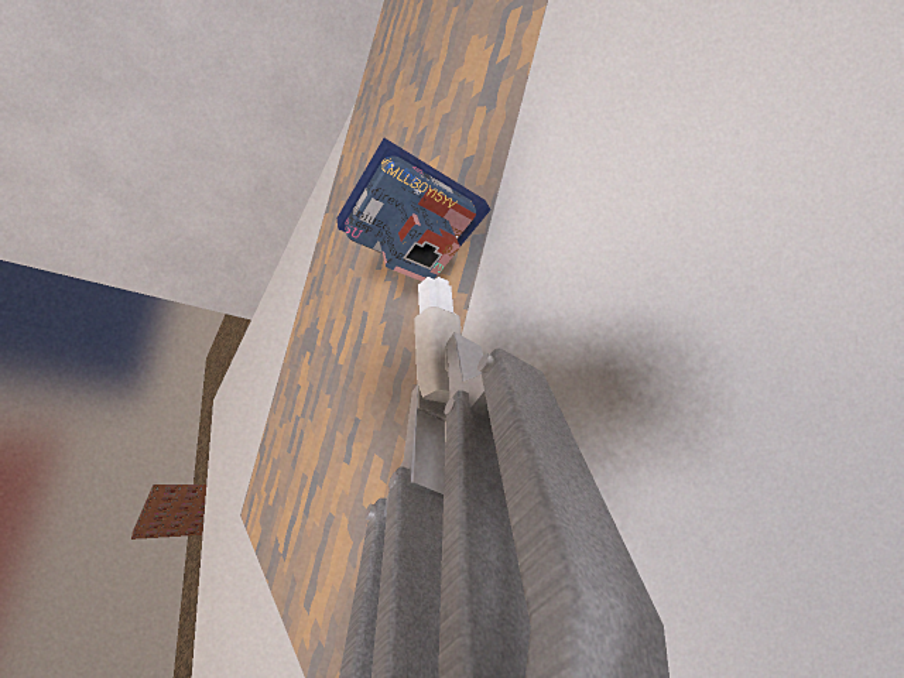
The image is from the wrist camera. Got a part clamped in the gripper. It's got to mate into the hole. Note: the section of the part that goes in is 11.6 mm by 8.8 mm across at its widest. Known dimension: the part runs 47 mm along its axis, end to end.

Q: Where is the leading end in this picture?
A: (434, 285)
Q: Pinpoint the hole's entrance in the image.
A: (423, 256)
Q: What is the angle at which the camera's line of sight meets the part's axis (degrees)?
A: 55°
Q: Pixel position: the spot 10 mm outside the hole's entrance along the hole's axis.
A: (428, 272)
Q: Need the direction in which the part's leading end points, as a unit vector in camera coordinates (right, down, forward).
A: [-0.08, -0.88, 0.46]
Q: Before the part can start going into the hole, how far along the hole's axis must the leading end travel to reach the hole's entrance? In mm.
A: 10.8 mm
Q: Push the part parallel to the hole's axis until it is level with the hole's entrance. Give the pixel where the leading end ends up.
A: (428, 267)
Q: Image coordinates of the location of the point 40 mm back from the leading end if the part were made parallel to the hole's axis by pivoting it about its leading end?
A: (462, 364)
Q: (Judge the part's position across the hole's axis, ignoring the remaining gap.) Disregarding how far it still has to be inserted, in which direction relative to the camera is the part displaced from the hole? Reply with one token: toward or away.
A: away
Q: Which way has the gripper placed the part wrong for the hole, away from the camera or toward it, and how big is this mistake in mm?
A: Away from the camera, 6.8 mm.
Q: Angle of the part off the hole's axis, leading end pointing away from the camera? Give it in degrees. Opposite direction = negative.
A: -9
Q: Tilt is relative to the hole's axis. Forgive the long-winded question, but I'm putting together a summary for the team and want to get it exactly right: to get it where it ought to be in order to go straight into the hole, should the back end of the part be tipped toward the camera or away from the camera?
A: Toward
